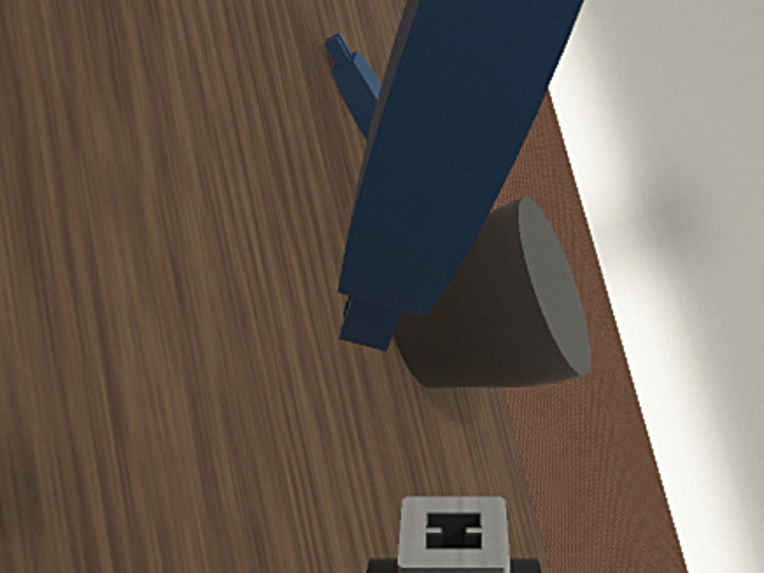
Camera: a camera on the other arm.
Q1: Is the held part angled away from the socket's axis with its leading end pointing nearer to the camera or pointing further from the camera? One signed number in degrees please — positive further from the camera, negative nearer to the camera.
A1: 18
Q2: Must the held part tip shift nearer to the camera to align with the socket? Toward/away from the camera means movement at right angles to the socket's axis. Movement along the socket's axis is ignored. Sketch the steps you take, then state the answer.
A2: Leading end at (365, 328), socket at (453, 530)
Gap along the axis ≈ 17.0 mm
Pushed straight in, it lands at (374, 497)
Its miss has a component of 35.5 px further from the camera
Scale that way ≈ 7.49 px/mm
Offset = 35.5 / 7.49 = 4.7 mm
Answer: Yes
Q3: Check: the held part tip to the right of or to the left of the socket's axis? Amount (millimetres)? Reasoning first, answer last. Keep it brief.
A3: Leading end at (365, 328), socket at (453, 530)
Gap along the axis ≈ 17.0 mm
Pushed straight in, it lands at (374, 497)
Its miss has a component of 78.6 px to the left
Scale that way ≈ 11.6 px/mm
Offset = 78.6 / 11.6 = 6.8 mm
Answer: Left, 6.8 mm
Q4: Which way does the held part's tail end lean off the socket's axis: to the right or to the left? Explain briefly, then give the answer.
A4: Leading end at (365, 328)
20 mm back along its center line: (443, 123)
If it were straight, that would be at (350, 71)
The difference has a component of 90.9 px to the right
At about 15.11 px/mm, that's 90.9 / 15.11 = 6.0 mm
Its tail end leans asin(6.0 / 20) = 17° that way, so its leading end points to the left
Answer: Right
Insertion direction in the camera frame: [0.00, 0.86, 0.51]
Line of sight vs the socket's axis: 49°
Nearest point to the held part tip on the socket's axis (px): (453, 356)
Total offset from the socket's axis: 8.3 mm
